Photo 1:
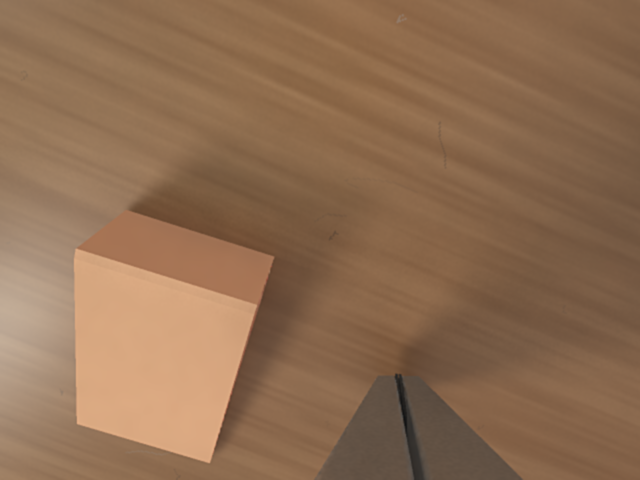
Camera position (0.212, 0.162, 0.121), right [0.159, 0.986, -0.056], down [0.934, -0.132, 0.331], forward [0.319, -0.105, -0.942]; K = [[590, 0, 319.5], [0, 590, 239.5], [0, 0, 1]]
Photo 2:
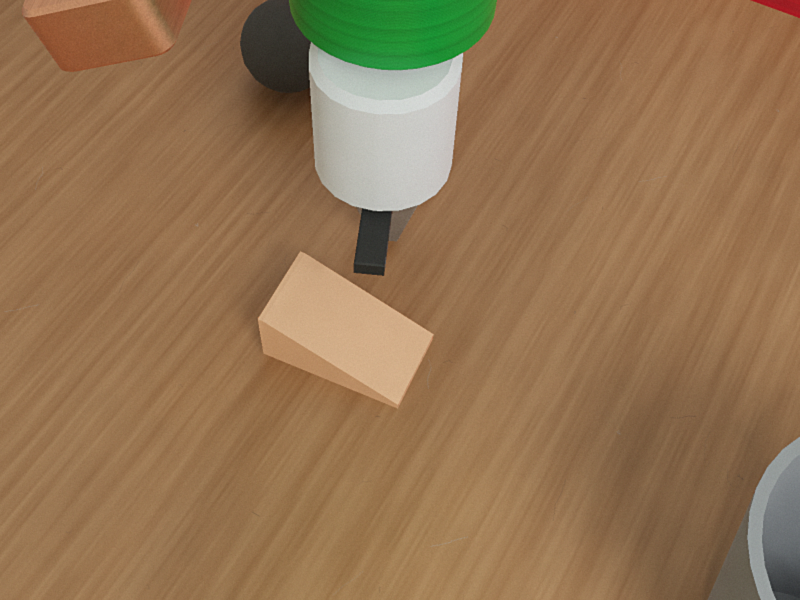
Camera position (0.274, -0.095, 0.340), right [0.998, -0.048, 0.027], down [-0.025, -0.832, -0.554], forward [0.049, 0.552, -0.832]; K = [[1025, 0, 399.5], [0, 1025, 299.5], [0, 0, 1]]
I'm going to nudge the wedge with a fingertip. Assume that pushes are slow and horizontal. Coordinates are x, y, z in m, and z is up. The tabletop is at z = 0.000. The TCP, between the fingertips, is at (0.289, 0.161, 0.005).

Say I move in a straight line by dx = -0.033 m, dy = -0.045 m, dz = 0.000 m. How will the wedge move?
It slides, and turns counterclockwise by about 35° (seen from above).
